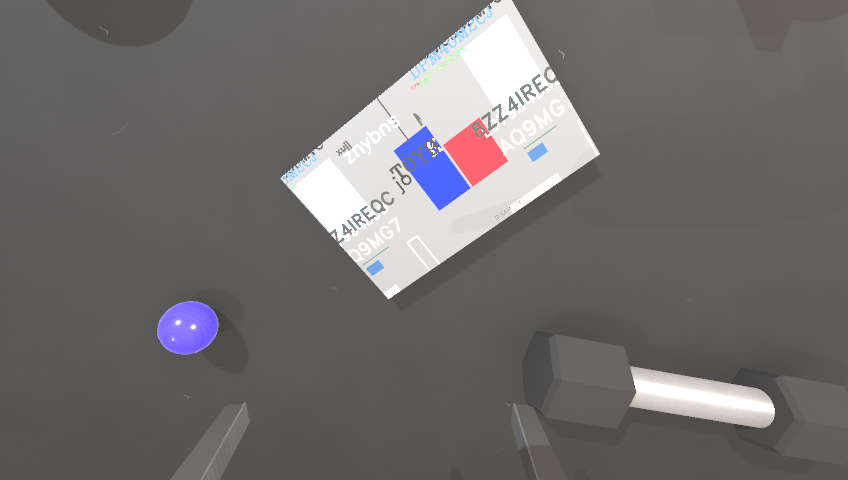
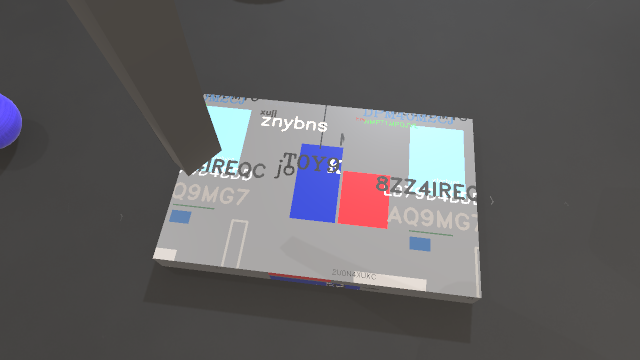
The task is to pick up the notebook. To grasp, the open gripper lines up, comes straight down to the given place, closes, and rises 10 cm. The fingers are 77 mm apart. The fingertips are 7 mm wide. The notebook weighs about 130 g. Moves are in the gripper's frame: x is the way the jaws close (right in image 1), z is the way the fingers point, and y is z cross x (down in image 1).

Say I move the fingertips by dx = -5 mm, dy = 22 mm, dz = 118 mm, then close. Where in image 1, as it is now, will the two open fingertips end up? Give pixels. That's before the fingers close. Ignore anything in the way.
(327, 288) and (455, 289)

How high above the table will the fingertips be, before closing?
7 mm

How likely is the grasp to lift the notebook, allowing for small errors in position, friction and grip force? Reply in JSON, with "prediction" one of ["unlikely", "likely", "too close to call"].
{"prediction": "unlikely"}
